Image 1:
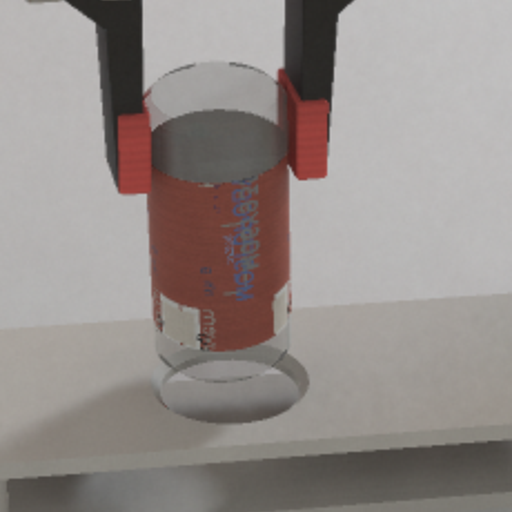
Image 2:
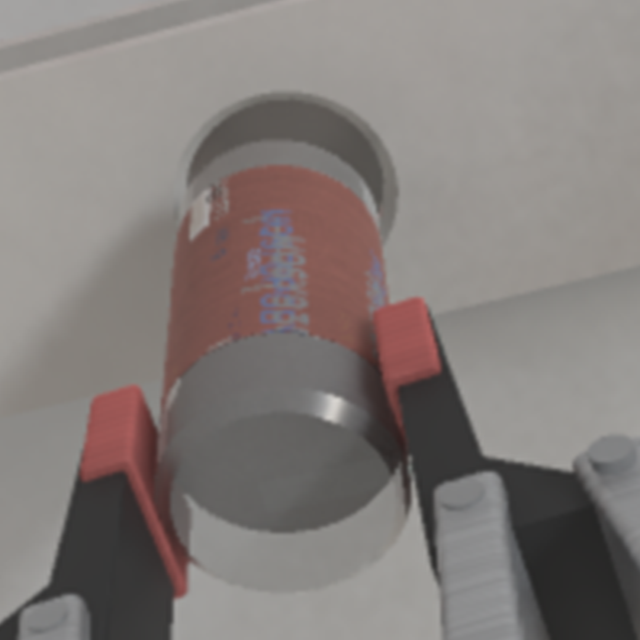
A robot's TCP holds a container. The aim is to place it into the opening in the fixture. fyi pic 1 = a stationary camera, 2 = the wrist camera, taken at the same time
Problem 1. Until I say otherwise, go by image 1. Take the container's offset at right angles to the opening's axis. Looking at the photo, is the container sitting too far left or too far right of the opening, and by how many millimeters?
Too far left, 1.5 mm
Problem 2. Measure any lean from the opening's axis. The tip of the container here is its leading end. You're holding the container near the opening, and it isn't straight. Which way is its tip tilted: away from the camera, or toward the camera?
away
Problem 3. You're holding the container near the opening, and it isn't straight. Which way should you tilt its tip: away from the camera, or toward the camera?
toward
